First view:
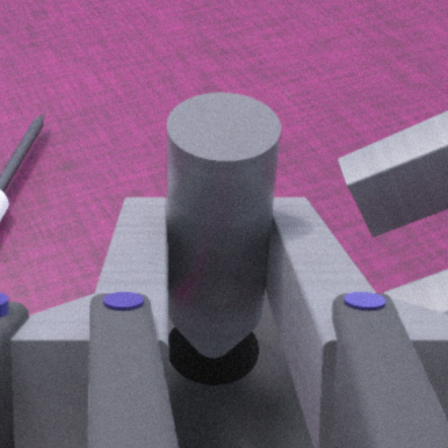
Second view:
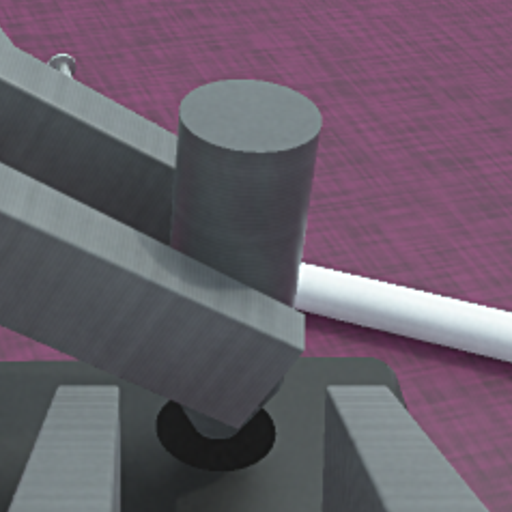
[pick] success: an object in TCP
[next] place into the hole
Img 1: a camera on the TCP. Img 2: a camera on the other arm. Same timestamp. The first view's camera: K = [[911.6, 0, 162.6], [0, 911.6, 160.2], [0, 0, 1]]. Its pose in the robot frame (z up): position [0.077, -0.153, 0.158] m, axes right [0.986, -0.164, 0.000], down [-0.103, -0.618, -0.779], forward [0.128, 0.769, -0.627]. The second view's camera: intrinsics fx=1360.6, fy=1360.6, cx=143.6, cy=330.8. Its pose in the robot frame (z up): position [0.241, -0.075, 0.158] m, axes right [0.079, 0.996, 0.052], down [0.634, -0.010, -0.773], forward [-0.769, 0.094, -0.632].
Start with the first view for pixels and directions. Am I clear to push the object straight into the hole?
Yes. It's lined up and straight, so guide it straight in.
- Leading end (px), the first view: [212, 343]
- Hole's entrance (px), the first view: [212, 347]
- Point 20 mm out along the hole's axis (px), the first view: [216, 270]
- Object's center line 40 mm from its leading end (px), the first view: [221, 174]
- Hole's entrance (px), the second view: [215, 428]
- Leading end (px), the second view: [216, 423]
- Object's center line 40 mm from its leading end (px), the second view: [242, 183]
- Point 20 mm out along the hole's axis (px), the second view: [228, 318]
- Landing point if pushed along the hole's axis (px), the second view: [215, 428]
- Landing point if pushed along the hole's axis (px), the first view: [212, 347]
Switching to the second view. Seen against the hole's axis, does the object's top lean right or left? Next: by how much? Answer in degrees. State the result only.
0°
